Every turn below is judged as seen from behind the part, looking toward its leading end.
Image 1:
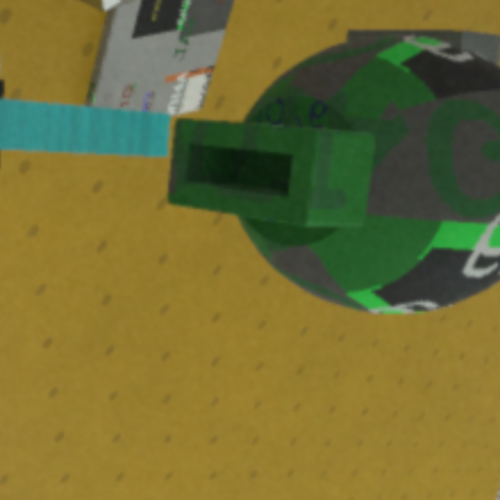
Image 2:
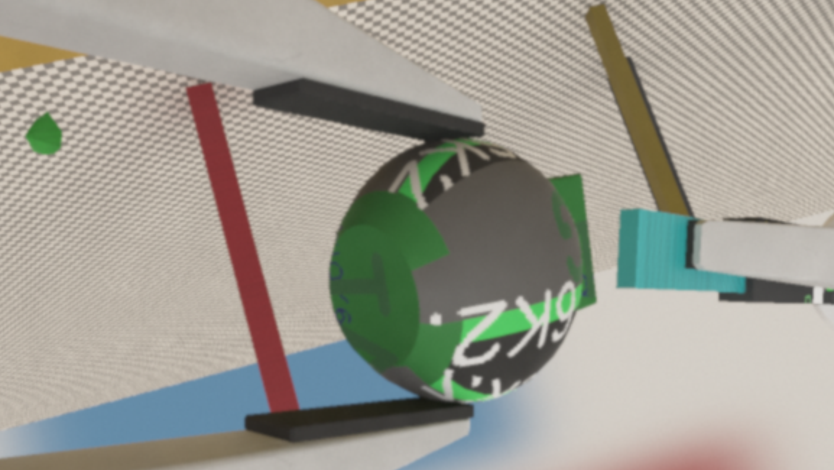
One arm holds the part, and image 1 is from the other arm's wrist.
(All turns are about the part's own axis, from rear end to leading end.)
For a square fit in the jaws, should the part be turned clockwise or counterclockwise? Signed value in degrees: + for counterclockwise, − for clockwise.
-3
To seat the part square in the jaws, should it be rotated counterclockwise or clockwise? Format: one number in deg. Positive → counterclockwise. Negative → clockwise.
-3
